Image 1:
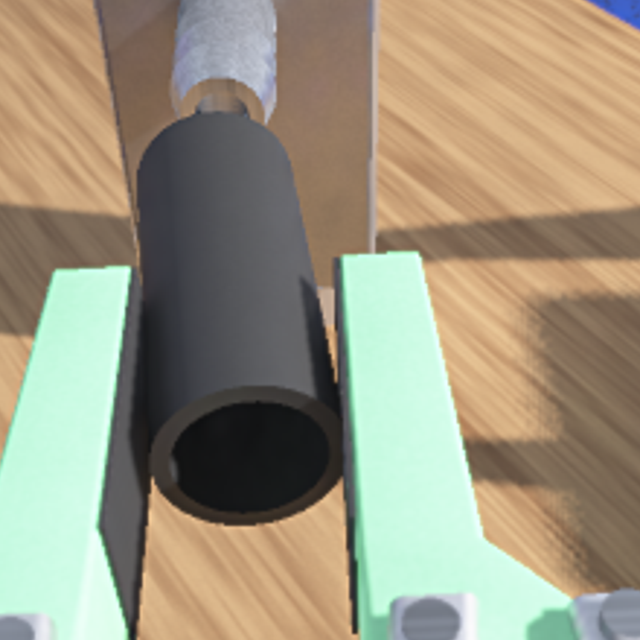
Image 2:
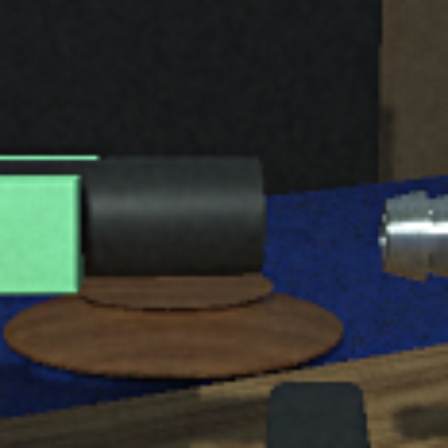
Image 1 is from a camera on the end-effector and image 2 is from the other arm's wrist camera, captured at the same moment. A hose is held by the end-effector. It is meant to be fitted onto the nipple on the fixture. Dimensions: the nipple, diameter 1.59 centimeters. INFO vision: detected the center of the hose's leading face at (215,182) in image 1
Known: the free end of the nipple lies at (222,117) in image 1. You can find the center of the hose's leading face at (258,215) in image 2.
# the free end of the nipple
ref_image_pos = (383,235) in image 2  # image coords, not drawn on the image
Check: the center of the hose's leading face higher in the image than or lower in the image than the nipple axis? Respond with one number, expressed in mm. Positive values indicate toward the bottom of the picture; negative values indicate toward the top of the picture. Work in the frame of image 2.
-3
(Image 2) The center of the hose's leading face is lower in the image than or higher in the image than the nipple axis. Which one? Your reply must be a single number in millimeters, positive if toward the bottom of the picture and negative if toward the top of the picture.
-3
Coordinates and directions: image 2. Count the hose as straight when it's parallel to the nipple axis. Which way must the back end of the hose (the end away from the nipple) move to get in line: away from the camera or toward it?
Away from the camera
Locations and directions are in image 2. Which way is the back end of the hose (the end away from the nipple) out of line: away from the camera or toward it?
Toward it
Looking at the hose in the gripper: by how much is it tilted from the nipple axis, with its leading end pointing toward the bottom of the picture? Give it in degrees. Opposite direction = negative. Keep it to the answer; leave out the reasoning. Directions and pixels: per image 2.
-1
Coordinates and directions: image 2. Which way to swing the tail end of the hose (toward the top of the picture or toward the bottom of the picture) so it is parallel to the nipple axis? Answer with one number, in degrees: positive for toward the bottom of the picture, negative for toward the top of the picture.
-1
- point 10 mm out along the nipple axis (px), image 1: (220,155)
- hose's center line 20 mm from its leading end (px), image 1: (227,277)
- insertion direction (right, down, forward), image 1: [-0.02, -0.75, 0.66]
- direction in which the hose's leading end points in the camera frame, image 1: [-0.12, -0.75, 0.66]
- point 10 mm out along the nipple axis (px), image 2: (326,235)
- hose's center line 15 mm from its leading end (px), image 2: (171,217)
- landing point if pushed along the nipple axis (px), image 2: (384,216)
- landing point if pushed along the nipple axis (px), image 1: (219,95)
